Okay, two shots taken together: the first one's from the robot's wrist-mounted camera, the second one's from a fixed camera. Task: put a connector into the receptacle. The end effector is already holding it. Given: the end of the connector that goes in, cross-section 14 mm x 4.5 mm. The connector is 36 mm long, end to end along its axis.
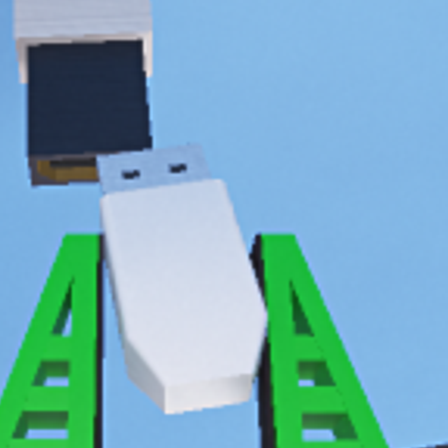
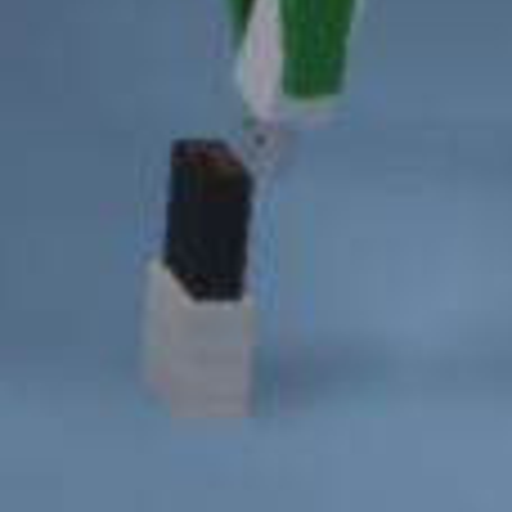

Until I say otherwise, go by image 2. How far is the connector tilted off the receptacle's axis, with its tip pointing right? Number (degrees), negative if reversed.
-11
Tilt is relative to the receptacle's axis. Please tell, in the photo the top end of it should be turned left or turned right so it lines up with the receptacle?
left
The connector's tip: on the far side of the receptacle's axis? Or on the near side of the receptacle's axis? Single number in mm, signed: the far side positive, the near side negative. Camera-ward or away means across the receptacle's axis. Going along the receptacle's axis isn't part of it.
-6
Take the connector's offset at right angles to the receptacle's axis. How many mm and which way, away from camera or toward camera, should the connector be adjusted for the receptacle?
6 mm away from the camera.
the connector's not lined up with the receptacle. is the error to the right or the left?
to the right
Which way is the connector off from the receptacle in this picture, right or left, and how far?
Right, 7 mm
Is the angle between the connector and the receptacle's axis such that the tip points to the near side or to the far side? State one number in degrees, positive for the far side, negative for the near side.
3
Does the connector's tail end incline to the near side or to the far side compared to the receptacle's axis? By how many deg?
3° to the near side
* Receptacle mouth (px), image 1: (90, 168)
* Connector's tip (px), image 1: (148, 160)
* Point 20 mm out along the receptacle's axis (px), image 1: (97, 298)
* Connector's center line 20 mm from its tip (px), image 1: (178, 278)
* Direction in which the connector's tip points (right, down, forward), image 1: [-0.17, -0.73, 0.67]
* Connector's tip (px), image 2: (260, 160)
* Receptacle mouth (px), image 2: (212, 157)
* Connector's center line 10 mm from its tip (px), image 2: (278, 99)
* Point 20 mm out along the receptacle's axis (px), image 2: (223, 30)
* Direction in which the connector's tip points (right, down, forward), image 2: [-0.22, 0.90, 0.38]
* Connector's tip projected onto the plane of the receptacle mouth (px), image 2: (259, 174)
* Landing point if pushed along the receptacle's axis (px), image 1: (147, 146)
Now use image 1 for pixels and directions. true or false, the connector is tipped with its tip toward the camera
false
